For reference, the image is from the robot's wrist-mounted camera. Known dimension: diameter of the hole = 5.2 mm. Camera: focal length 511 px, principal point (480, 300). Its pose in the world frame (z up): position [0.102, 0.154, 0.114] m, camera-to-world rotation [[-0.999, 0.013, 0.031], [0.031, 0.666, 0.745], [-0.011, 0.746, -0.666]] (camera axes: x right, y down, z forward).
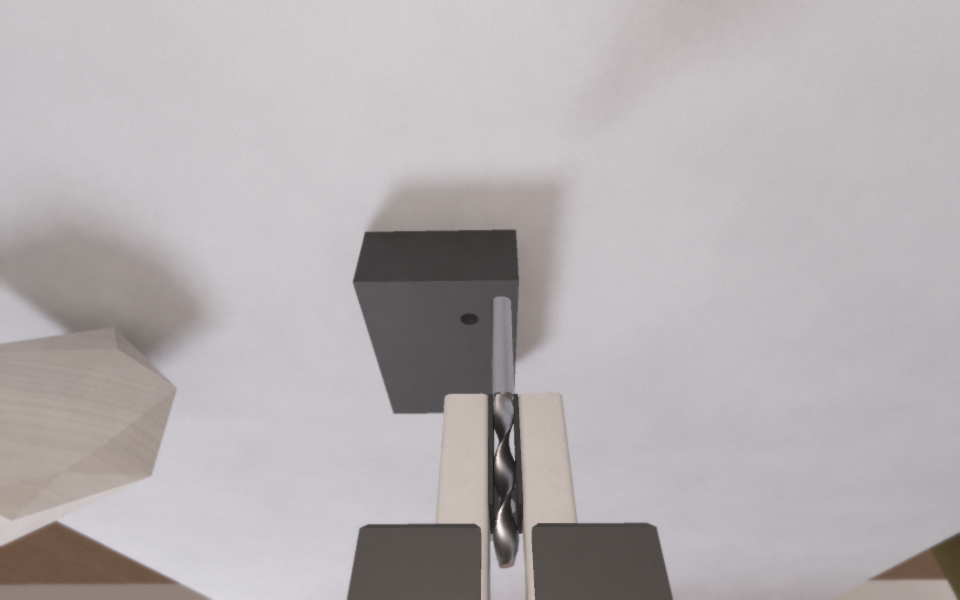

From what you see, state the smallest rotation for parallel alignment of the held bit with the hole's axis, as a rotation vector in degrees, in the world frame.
[4, 0, 0]
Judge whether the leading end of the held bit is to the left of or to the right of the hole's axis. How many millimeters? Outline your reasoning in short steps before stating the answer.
Leading end at (501, 300), hole at (469, 319)
Gap along the axis ≈ 12.1 mm
Pushed straight in, it lands at (500, 265)
Its miss has a component of 30.3 px right
Scale that way ≈ 3.7 px/mm
Offset = 30.3 / 3.7 = 8.2 mm
Final answer: 8.2 mm right
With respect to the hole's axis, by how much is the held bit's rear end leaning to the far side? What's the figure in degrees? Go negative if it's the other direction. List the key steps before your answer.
If it were straight, the held bit would be seen about 48° from end-on
It's seen about 53° from end-on
Its rear end leans 53 - 48 = 5° to the far side, so its leading end points to the near side
Final answer: 5
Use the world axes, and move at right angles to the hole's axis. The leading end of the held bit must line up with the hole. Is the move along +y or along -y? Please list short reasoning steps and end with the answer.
Move right ≈ -8.2 mm, along [-1.00, 0.03, 0.00]
Move to the far side ≈ 21.6 mm, along [0.03, 1.00, 0.00]
y: -8.2 × 0.03 + 21.6 × 1.0 = 21.4 mm
Final answer: +y
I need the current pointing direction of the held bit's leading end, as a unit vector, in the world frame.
[0.00, -0.07, -1.00]
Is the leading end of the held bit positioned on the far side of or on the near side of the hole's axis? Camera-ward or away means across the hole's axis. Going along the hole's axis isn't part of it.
Near side
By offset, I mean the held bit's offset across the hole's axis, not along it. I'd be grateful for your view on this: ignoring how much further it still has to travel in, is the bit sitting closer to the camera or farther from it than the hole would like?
closer
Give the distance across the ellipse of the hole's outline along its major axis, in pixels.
18
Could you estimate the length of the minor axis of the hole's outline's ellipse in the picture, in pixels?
12
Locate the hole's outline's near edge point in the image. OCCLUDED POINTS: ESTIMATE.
(469, 313)
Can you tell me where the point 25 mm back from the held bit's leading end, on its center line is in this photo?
(503, 395)
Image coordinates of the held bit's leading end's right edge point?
(508, 300)
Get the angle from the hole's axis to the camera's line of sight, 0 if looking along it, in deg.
50
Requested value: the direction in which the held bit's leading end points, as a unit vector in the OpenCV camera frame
[0.01, -0.79, 0.61]
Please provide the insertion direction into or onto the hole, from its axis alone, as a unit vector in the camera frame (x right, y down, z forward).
[0.01, -0.75, 0.67]
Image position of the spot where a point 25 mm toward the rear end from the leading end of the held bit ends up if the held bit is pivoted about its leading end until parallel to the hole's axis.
(503, 391)
